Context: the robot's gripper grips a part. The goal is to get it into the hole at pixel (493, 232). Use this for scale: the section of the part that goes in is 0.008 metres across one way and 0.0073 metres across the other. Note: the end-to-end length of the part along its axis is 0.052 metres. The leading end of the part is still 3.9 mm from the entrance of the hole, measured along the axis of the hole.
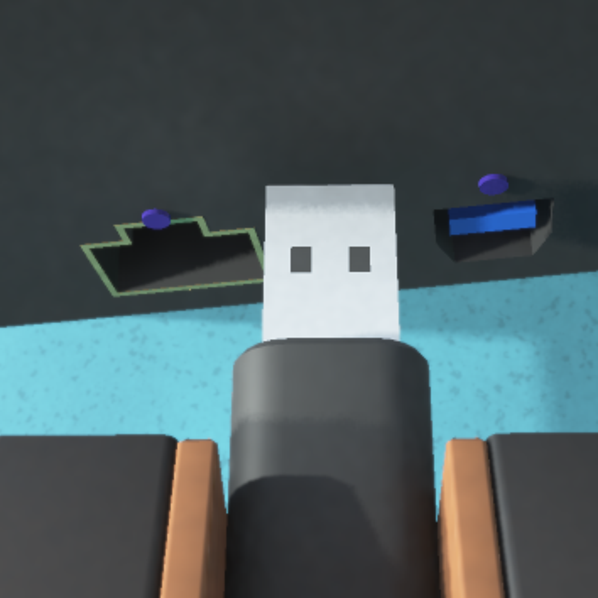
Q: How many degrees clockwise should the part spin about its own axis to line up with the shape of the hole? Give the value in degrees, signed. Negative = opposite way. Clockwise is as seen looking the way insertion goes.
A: -7.5
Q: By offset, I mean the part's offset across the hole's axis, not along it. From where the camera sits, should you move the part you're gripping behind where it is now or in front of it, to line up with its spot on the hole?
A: Behind
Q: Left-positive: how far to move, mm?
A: -11 mm
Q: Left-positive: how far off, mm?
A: 11 mm
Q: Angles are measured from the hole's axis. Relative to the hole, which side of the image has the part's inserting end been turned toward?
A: Right
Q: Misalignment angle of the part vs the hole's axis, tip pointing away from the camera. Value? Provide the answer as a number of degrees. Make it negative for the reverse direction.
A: 1.8
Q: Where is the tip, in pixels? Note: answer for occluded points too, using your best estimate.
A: [330, 214]
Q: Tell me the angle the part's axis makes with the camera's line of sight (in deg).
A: 56.0°
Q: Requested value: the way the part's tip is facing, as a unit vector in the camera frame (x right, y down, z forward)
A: [-0.01, -0.89, 0.45]
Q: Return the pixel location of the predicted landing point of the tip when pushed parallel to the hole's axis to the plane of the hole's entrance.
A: [328, 166]
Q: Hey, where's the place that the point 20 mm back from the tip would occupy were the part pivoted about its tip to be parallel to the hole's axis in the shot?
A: [342, 507]
